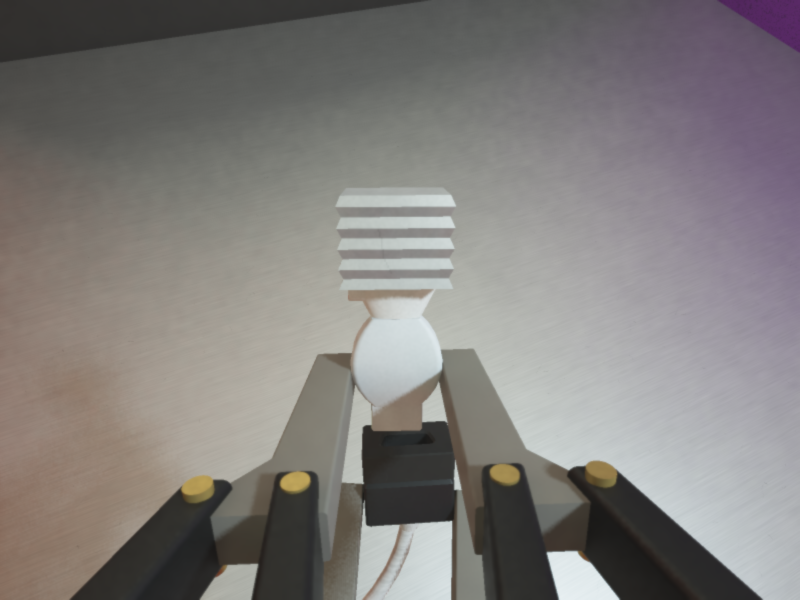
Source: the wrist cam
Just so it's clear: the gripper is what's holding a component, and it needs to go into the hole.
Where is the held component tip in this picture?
(396, 426)

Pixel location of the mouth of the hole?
(406, 437)

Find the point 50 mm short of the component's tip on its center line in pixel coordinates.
(395, 239)

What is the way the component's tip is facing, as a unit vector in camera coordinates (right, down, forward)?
[0.00, 0.95, 0.32]

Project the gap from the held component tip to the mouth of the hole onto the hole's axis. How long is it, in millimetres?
7.4 mm

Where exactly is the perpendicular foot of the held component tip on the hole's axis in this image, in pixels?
(405, 414)

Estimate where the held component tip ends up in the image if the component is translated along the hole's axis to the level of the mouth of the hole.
(397, 450)

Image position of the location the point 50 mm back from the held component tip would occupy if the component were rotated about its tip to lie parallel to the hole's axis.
(390, 238)

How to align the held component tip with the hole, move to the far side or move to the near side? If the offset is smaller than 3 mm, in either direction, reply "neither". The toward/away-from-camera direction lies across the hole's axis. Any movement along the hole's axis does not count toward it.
Far side

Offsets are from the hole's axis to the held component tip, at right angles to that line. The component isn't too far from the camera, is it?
No, it isn't.

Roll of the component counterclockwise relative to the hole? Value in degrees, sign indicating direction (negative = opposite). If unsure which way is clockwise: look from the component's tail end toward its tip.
-2

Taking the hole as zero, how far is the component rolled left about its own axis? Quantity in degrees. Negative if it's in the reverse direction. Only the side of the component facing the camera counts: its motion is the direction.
2

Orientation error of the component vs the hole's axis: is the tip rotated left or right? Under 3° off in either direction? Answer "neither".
neither

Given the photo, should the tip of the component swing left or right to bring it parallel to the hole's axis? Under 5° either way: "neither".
neither

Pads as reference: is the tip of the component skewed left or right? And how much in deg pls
Left, 1°

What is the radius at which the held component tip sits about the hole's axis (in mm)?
6.3 mm
